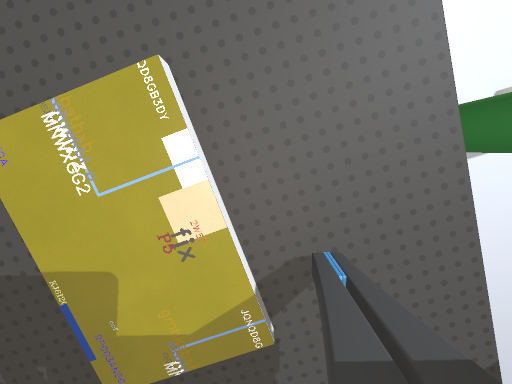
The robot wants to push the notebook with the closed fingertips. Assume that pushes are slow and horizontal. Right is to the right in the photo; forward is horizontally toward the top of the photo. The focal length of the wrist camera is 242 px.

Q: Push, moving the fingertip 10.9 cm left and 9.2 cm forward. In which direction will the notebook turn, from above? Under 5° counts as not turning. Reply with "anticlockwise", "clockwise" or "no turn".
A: anticlockwise
